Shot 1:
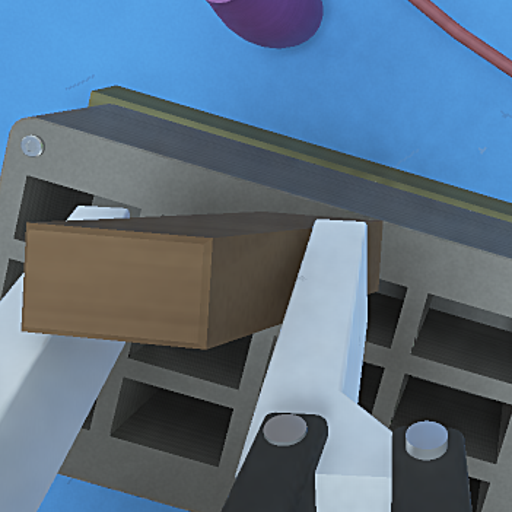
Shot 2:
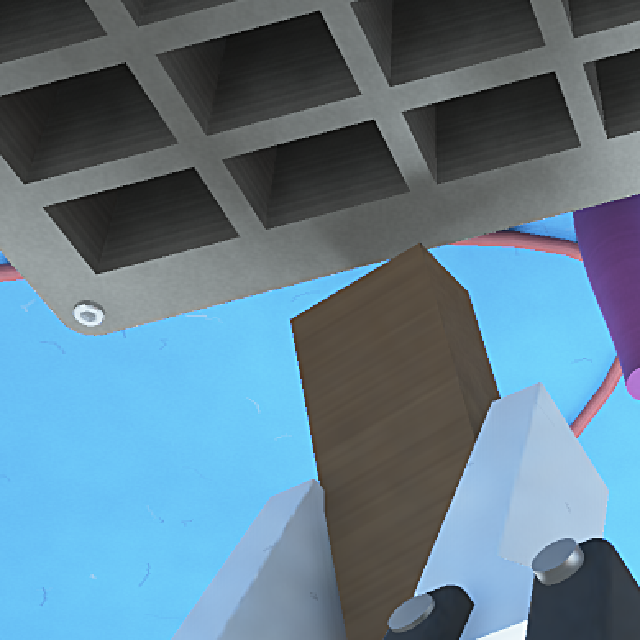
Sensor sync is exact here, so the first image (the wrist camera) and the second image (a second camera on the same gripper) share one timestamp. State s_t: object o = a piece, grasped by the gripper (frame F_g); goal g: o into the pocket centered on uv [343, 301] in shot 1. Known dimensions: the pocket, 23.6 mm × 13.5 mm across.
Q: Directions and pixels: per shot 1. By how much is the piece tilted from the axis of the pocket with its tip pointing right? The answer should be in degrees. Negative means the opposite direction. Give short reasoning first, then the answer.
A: Tip at (321, 250)
50 mm back along its center line: (210, 269)
If it were straight, that would be at (251, 320)
The difference has a component of 40.0 px left
At about 7.05 px/mm, that's 40.0 / 7.05 = 5.7 mm
Its rear end leans asin(5.7 / 50) = 7° that way, so its tip points right
Final answer: +7
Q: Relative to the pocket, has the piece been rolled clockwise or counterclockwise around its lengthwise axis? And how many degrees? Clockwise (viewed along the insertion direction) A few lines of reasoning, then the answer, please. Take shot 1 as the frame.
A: Across its tip, its midline runs from (319, 281) to (323, 220)
Matched to the pocket, that would run from (313, 279) to (330, 221)
So it's rolled about 13° counterclockwise
Final answer: 13° counterclockwise
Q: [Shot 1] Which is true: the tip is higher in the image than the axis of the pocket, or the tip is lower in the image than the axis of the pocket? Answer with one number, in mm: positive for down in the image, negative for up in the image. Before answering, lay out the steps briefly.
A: Tip at (321, 250), pocket at (343, 301)
Gap along the axis ≈ 16.7 mm
Pushed straight in, it lands at (338, 234)
Its miss has a component of 67.4 px up in the image
Scale that way ≈ 4.83 px/mm
Offset = 67.4 / 4.83 = 14.0 mm
Final answer: -14.0
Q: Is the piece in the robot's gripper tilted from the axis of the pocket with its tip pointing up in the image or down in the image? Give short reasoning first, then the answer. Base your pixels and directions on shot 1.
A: Tip at (321, 250)
50 mm back along its center line: (210, 269)
If it were straight, that would be at (251, 320)
The difference has a component of 49.2 px up in the image
At about 6.9 px/mm, that's 49.2 / 6.9 = 7.1 mm
Its rear end leans asin(7.1 / 50) = 8° that way, so its tip points down in the image
Final answer: down
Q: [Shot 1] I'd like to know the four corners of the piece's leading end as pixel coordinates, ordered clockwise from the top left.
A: (268, 215), (380, 224), (375, 286), (264, 276)
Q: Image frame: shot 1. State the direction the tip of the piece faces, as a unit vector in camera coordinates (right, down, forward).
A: [0.13, -0.05, 0.99]
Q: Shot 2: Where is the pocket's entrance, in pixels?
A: (318, 176)
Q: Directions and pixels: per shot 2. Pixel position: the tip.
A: (380, 302)
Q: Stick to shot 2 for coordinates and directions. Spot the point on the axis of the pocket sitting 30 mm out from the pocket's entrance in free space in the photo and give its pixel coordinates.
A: (306, 303)
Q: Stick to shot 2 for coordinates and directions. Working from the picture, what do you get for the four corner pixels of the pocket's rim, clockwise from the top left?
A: (221, 159), (374, 119), (410, 191), (265, 229)
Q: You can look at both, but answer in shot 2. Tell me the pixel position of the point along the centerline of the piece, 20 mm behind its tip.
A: (403, 397)
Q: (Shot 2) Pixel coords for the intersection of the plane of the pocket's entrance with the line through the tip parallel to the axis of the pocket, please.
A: (383, 234)
